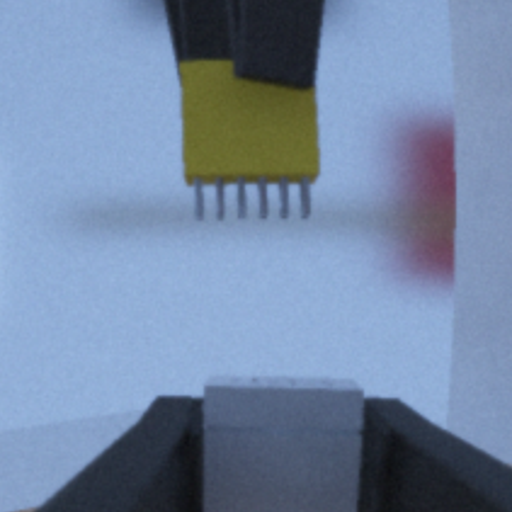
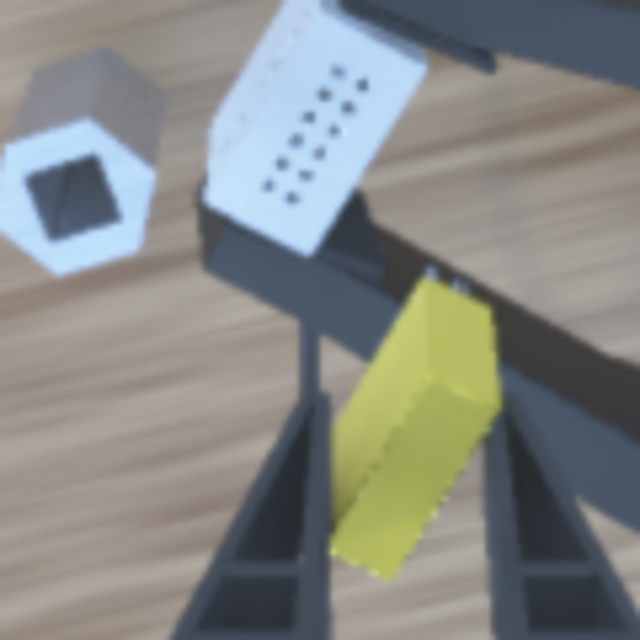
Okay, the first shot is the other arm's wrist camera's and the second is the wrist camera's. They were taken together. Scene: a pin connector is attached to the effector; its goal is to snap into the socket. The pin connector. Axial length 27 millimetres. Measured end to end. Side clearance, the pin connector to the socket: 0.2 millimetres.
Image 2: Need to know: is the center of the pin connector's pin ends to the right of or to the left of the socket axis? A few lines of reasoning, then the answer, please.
Leading end at (407, 342), socket at (315, 136)
Gap along the axis ≈ 29.5 mm
Pushed straight in, it lands at (392, 227)
Its miss has a component of 67.6 px to the right
Scale that way ≈ 7.95 px/mm
Offset = 67.6 / 7.95 = 8.5 mm
Final answer: right

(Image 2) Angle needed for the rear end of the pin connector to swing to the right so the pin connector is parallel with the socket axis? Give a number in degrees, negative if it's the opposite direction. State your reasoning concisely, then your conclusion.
Leading end at (407, 342)
20 mm back along its center line: (409, 441)
If it were straight, that would be at (421, 440)
The difference has a component of 12.2 px to the left
At about 9.91 px/mm, that's 12.2 / 9.91 = 1.2 mm
Its rear end leans asin(1.2 / 20) = 3° that way, so its leading end points to the right
Final answer: +3

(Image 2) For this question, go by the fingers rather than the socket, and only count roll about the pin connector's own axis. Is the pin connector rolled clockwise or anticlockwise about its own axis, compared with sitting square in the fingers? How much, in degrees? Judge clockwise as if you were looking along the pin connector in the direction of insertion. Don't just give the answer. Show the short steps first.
Across its leading end, its midline runs from (388, 332) to (427, 351)
Square in the fingers, that would run from (385, 342) to (429, 342)
So it's rolled about 28° clockwise
Final answer: clockwise, 28°

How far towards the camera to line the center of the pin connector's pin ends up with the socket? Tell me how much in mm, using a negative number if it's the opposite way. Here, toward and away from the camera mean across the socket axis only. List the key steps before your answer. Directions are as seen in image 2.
Image 2: leading end at (407, 342), socket at (315, 136)
Image 1: leading end at (252, 217), socket at (282, 381)
Let g be the gap along the axis, d the offset away from image 2's camera, and s the offset to the right in image 2
s ≈ 8.5 mm
In image 2 it looks 23.3 mm out along the axis: 0.38 g + 0.92 d - 0.04 s = 23.3
In image 1 it looks 27.2 mm out along the axis: 0.99 g - 0.09 d - 0.11 s = 27.2
Solving: g = 29.6 mm, d = 13.5 mm
Final answer: +13.5

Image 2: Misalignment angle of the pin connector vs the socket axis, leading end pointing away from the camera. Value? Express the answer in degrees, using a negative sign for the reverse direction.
0

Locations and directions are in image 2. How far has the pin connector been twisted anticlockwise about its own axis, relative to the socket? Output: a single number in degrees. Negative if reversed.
+2

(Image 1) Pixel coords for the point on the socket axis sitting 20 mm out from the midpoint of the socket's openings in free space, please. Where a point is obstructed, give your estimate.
(284, 276)

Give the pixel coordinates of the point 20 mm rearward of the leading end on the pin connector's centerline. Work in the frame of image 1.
(248, 104)

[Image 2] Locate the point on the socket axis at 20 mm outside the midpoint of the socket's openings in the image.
(318, 203)

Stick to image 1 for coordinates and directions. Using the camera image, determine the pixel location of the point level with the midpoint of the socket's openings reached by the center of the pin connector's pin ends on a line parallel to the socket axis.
(250, 393)

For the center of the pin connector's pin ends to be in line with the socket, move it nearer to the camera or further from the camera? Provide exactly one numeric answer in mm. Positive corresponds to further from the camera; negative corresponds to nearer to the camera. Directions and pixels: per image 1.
+14.8

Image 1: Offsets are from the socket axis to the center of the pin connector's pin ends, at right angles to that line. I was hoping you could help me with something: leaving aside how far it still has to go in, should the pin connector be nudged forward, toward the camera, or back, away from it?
back
